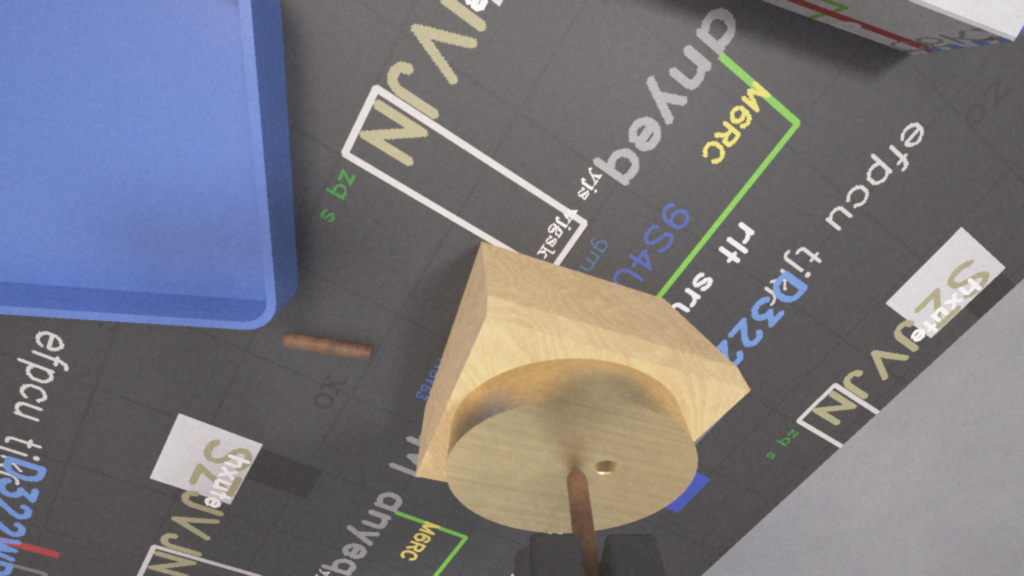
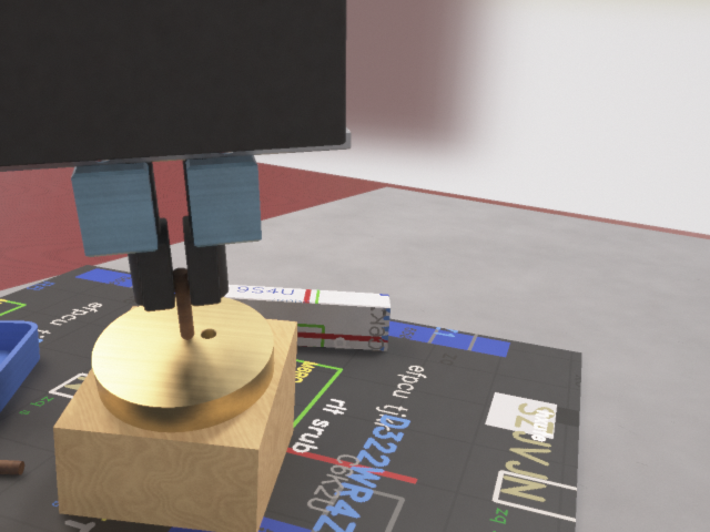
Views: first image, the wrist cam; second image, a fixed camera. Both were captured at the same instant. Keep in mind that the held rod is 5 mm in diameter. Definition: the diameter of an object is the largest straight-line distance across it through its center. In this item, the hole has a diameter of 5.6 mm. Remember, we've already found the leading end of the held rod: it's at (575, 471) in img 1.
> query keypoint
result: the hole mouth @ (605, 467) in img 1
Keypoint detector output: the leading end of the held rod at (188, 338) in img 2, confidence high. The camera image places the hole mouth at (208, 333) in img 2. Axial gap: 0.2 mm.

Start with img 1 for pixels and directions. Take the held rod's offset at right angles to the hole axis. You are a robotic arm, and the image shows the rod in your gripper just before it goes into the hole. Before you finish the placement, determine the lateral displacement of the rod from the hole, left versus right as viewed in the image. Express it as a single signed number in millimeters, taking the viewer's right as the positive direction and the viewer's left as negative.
-7.4 mm
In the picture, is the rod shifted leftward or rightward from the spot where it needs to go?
It's shifted leftward.
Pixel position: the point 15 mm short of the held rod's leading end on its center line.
(584, 536)
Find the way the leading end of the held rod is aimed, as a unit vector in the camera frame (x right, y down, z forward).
[0.01, -0.60, 0.80]
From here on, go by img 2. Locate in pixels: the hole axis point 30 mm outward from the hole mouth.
(201, 263)
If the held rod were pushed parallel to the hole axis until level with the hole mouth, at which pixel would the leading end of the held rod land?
(188, 338)
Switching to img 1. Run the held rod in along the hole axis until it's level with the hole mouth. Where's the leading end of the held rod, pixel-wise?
(575, 470)
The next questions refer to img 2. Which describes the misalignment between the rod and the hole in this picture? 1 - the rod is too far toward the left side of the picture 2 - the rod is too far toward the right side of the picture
1
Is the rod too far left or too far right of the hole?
left
